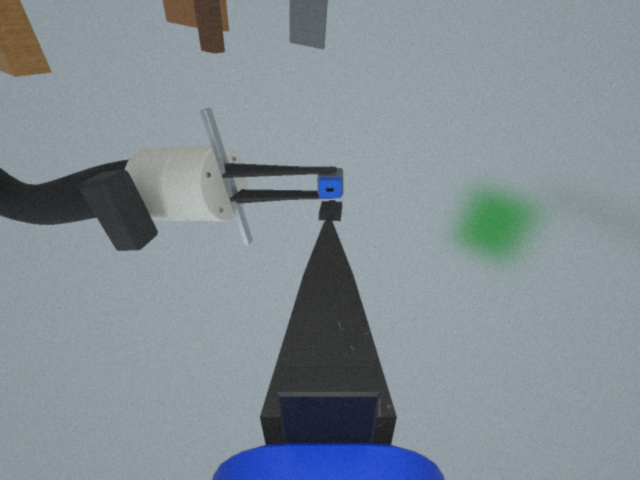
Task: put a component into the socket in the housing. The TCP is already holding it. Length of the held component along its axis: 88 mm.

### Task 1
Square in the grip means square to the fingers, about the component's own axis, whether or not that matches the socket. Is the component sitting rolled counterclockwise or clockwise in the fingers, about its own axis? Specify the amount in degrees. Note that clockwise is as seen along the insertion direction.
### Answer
Can't tell exactly from this view: probably between 8.0° clockwise and 31.0° counterclockwise. A closer look or another angle would help.
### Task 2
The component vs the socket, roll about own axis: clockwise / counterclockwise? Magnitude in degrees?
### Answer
Unclear from this view: probably between 19.0° clockwise and 20.0° counterclockwise. I'd look again from closer, or from another side.
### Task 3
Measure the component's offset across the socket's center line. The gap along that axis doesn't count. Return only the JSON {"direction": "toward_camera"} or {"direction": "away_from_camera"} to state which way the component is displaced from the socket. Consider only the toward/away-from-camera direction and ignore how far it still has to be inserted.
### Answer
{"direction": "away_from_camera"}
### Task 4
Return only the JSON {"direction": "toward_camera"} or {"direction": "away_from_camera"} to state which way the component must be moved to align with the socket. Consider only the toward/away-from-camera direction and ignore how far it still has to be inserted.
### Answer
{"direction": "toward_camera"}
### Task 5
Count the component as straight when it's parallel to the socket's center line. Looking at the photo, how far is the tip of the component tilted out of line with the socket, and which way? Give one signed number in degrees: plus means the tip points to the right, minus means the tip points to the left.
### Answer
2.9°
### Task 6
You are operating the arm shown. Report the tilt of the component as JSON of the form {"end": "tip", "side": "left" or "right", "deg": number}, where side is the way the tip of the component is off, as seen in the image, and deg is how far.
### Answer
{"end": "tip", "side": "right", "deg": 2.9}
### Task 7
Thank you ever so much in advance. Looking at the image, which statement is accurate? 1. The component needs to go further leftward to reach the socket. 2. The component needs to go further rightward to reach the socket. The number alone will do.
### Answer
1
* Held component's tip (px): (332, 201)
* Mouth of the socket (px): (330, 190)
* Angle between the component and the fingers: 5.4°
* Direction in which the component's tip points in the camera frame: [0.09, -0.51, 0.86]
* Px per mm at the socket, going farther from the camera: 1.2
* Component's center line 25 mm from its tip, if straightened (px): (331, 218)
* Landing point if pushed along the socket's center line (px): (333, 194)
